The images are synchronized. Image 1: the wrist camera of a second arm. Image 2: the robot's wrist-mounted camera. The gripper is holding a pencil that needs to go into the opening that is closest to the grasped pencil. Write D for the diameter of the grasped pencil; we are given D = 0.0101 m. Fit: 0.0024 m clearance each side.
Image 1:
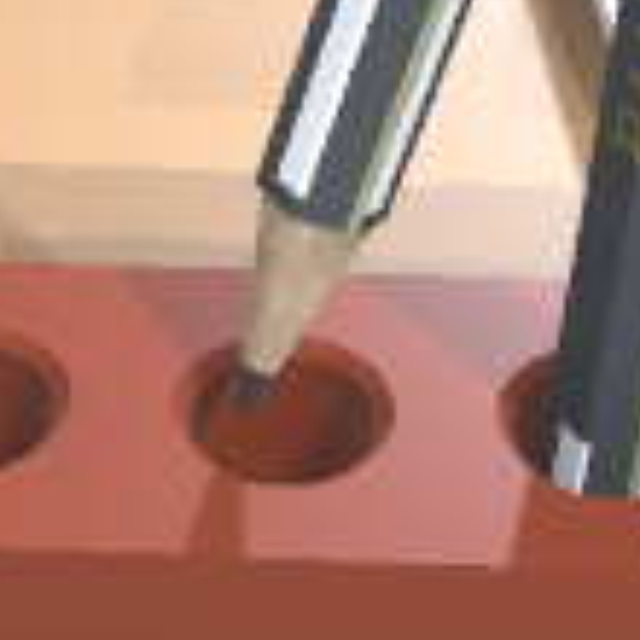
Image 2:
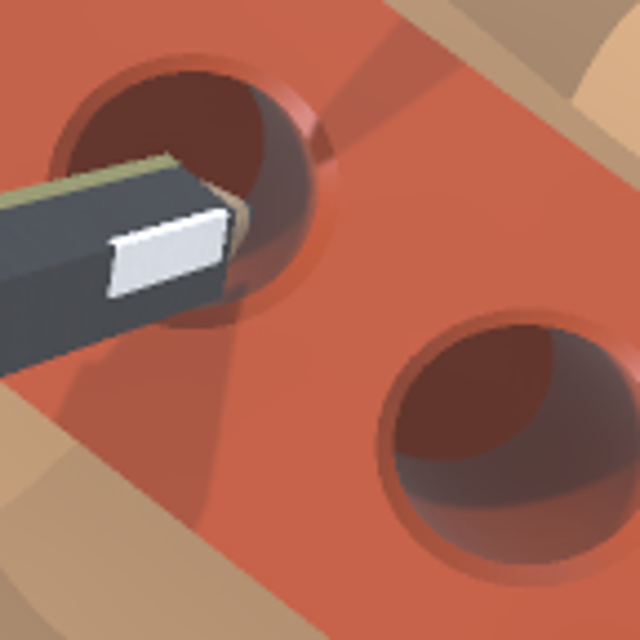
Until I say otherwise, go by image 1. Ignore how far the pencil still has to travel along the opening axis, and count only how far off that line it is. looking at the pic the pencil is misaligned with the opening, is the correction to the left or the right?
to the right

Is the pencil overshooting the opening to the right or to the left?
left

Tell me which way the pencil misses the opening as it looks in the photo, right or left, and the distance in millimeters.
Left, 3.2 millimeters

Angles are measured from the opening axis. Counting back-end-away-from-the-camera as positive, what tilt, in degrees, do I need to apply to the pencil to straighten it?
-13 degrees

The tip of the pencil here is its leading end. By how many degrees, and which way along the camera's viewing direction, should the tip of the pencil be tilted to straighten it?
13° away from the camera

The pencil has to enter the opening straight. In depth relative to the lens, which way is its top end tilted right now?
Away from the lens

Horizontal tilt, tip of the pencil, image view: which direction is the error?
Left

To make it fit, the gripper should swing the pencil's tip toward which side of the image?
Right

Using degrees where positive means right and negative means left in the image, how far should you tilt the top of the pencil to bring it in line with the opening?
-16°

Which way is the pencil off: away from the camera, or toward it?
toward

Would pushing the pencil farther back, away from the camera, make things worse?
No
